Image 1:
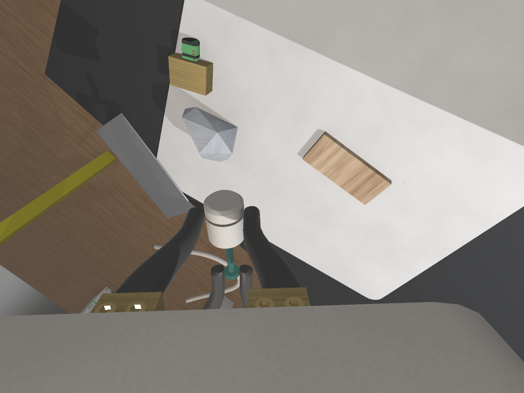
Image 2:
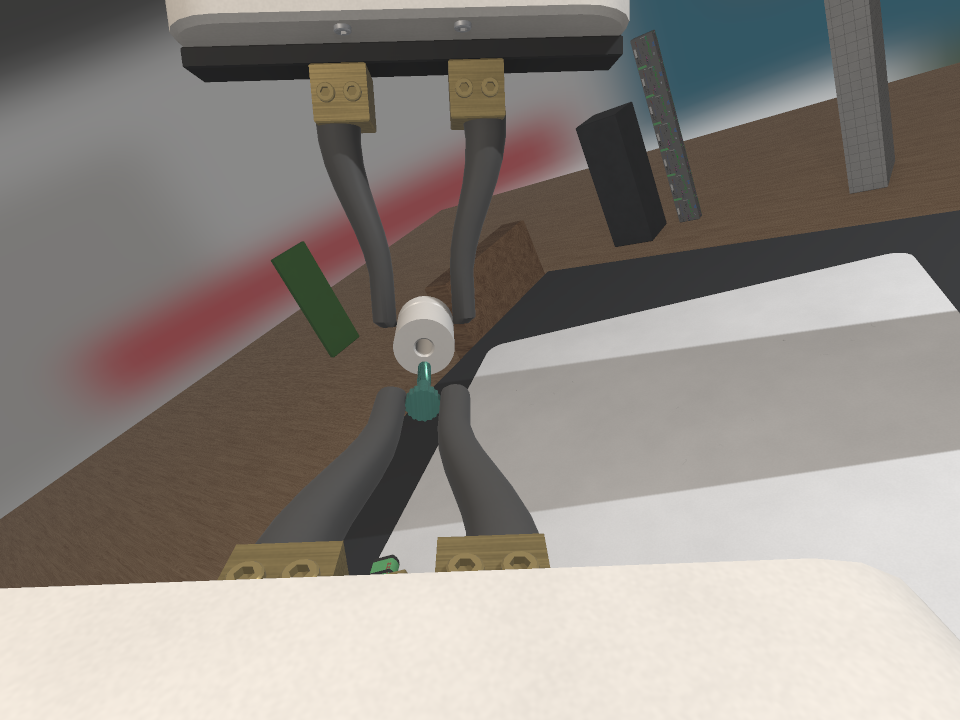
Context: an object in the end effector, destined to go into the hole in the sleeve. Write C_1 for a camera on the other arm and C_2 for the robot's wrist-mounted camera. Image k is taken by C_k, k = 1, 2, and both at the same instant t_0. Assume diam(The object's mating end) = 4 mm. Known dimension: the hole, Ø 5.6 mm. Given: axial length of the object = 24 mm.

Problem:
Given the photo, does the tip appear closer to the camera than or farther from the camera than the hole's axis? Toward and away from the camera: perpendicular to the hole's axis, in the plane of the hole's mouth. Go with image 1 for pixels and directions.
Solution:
Farther
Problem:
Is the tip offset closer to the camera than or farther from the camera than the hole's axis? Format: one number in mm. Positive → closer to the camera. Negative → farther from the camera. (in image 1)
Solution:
-1.4
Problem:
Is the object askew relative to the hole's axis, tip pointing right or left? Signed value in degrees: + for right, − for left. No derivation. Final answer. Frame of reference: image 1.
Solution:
-0.4
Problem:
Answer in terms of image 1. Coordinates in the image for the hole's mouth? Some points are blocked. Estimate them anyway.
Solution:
(226, 234)
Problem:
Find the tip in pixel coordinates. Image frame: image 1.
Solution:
(229, 247)
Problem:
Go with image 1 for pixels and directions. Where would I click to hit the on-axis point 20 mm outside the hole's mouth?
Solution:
(229, 259)
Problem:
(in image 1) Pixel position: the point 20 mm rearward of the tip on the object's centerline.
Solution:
(231, 269)
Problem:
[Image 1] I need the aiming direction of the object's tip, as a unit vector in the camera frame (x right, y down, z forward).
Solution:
[-0.01, -0.78, -0.63]
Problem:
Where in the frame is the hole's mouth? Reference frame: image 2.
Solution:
(424, 347)
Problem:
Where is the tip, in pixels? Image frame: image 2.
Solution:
(424, 366)
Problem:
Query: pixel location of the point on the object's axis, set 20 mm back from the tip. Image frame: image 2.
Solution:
(423, 398)
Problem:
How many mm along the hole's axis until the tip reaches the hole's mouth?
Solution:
11.3 mm
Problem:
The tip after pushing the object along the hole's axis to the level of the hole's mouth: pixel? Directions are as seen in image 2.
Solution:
(425, 351)
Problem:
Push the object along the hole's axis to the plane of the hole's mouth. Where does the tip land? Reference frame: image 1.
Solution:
(227, 232)
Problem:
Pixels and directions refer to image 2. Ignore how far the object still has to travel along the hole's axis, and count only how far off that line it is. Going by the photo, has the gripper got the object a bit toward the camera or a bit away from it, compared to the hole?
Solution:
A bit away from the camera, 1.4 mm.
